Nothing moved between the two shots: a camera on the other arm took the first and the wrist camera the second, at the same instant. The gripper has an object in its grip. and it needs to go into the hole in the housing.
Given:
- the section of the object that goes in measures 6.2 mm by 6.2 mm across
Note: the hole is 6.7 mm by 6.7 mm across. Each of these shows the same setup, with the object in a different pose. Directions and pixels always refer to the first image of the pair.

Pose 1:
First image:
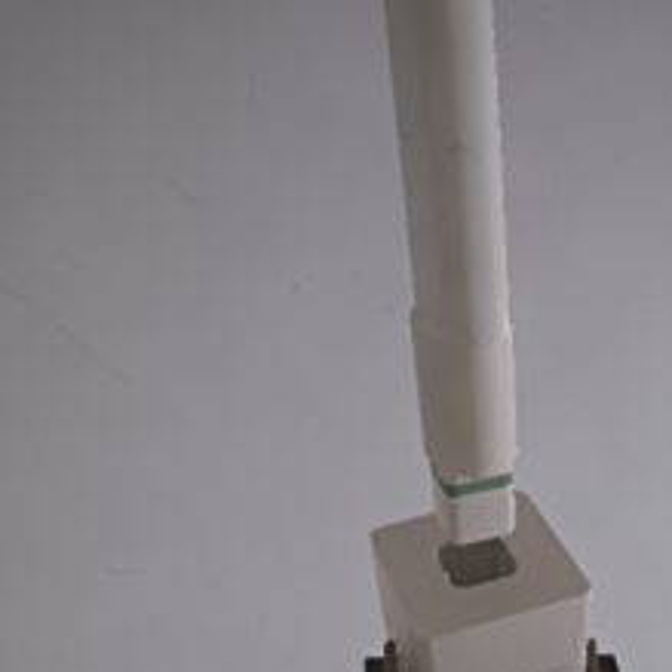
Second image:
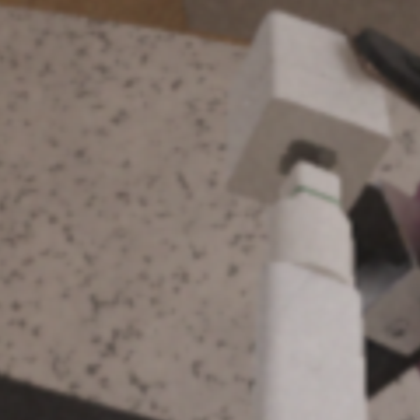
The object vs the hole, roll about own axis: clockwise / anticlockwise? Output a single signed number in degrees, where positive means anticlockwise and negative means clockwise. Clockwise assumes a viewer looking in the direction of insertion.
-2.5
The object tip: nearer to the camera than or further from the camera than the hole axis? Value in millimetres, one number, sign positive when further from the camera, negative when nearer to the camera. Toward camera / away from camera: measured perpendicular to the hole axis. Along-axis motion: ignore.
0
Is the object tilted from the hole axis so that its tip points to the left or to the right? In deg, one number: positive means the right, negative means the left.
0.2
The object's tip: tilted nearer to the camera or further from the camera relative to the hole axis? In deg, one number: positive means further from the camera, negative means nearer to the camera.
-2.5
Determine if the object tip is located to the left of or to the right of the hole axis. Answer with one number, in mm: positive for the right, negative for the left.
0
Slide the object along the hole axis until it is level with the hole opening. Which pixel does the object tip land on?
(476, 559)

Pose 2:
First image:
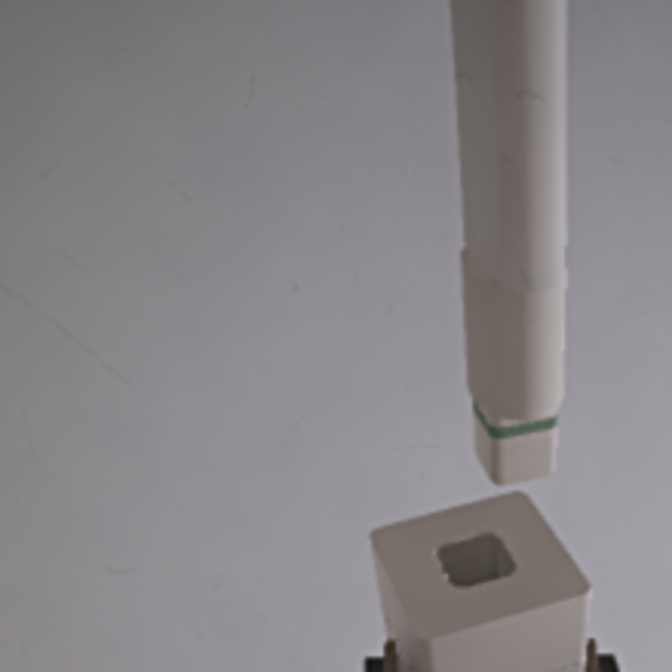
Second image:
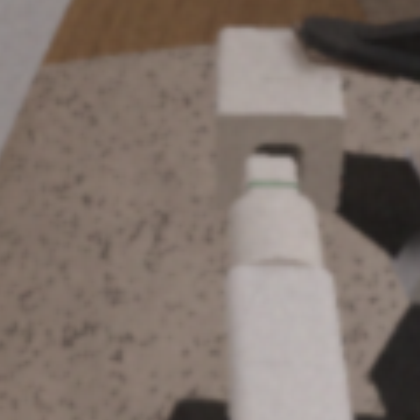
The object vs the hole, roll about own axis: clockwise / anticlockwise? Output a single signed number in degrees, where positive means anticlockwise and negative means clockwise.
-2.6
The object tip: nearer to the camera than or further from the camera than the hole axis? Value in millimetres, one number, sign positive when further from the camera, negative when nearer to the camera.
3
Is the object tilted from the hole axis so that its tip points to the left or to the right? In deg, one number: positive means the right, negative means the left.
-0.8
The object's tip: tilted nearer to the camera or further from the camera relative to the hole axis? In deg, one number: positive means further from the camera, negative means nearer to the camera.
2.5
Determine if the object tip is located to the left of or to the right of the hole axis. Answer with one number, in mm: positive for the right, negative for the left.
4
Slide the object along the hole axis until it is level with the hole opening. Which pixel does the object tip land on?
(516, 536)

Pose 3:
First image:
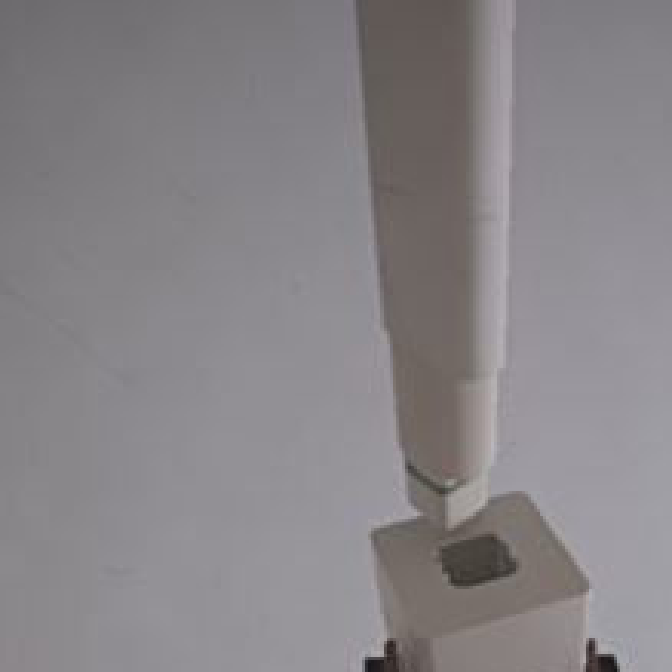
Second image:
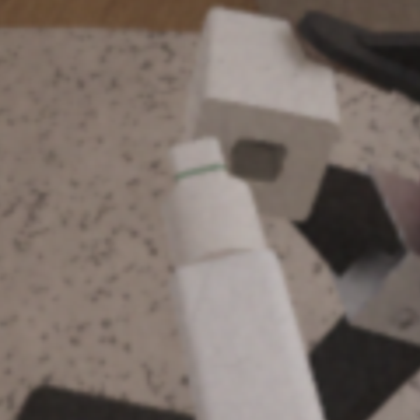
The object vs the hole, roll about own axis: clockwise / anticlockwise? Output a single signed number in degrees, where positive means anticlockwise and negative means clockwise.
21.8
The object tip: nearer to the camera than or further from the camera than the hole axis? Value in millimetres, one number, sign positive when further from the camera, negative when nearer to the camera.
7
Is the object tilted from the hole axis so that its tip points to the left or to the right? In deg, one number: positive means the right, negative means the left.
-2.3
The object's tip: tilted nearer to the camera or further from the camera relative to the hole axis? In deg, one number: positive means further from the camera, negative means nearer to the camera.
11.0
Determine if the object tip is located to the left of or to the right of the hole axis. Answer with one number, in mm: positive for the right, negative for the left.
-2
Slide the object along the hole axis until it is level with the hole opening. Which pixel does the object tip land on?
(448, 513)
